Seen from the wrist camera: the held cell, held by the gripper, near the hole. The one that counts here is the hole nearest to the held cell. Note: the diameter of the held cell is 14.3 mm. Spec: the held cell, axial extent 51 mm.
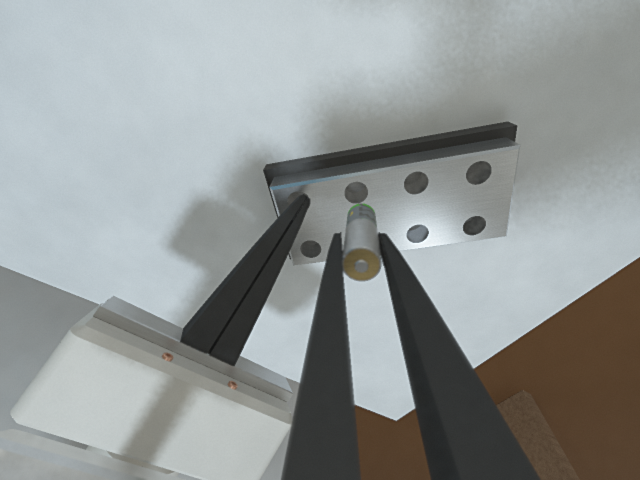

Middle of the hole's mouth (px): (356, 192)
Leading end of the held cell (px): (361, 216)
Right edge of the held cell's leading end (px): (375, 214)
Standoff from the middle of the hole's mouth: 43.3 mm
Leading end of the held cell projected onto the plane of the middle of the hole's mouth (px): (355, 184)
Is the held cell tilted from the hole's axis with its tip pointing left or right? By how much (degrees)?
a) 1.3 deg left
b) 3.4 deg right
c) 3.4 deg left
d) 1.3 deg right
b
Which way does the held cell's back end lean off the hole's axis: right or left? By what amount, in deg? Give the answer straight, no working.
3.4 deg left
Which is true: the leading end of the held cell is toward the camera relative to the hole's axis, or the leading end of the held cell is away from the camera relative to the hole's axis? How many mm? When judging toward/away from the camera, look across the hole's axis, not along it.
5.9 mm toward
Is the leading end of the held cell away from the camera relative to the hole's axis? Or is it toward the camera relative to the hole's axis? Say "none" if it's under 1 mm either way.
Toward
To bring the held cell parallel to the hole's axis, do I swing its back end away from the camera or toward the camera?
Away
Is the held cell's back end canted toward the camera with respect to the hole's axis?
Yes
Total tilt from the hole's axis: 9.0 deg
